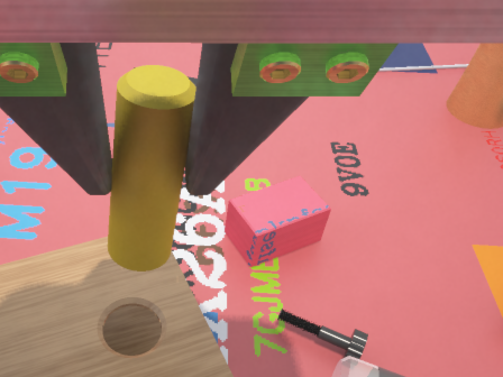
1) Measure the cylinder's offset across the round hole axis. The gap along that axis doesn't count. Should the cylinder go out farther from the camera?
No
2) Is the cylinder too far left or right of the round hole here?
right
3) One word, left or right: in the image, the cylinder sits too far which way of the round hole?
right
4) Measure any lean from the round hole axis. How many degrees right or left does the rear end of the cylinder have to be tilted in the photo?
5.4° left.
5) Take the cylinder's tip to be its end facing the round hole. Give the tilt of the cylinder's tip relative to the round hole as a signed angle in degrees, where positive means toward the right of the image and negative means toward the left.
-5.4°
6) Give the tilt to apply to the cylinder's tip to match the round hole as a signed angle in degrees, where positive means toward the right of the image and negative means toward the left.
+5.4°
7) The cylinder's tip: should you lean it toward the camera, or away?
away
